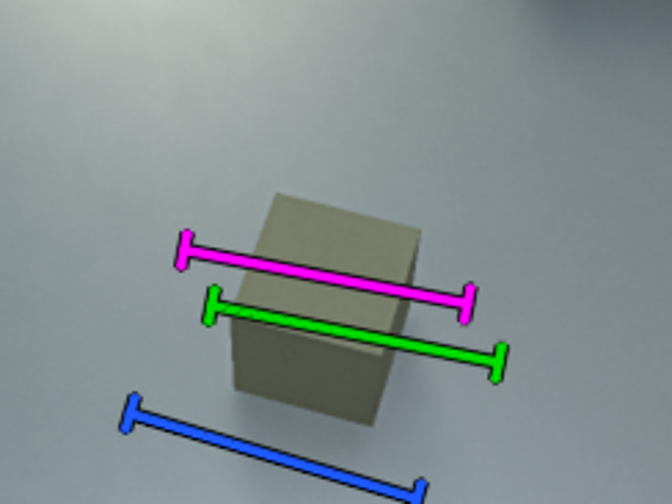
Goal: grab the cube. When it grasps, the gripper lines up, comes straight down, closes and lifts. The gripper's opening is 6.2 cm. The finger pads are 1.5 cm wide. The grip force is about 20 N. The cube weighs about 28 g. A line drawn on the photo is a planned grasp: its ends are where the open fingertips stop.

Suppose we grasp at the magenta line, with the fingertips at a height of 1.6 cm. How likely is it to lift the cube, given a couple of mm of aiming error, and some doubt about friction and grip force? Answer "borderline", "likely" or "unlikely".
likely
